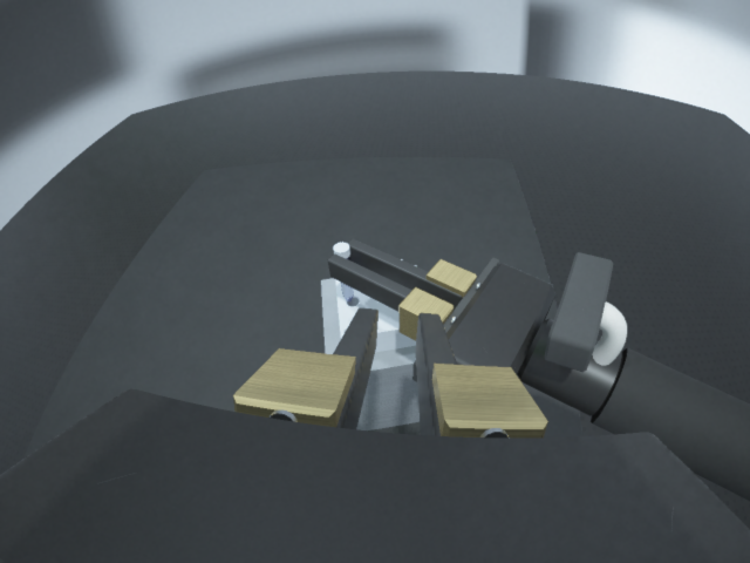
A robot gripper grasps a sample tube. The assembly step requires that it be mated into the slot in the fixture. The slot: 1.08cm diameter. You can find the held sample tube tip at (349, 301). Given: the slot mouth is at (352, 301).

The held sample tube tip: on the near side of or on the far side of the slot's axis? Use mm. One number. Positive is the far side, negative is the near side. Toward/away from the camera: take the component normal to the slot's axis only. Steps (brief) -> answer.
Bottom at (349, 301), slot at (352, 301)
Gap along the axis ≈ 1.5 mm
Pushed straight in, it lands at (349, 302)
Its miss has a component of 0.5 px to the near side
Scale that way ≈ 0.86 px/mm
Offset = 0.5 / 0.86 = 0.6 mm
Answer: -0.6

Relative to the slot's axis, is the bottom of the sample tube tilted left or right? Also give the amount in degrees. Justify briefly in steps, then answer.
Bottom at (349, 301)
50 mm back along its center line: (342, 256)
If it were straight, that would be at (340, 257)
The difference has a component of 2.5 px right
At about 1.32 px/mm, that's 2.5 / 1.32 = 1.9 mm
Its top leans asin(1.9 / 50) = 2° that way, so its bottom points left
Answer: 2 deg left
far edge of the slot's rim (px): (351, 296)
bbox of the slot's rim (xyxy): [346, 296, 359, 305]
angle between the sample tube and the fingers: 90 deg
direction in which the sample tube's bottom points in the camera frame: [0.04, 0.70, 0.71]
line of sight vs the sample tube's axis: 43 deg
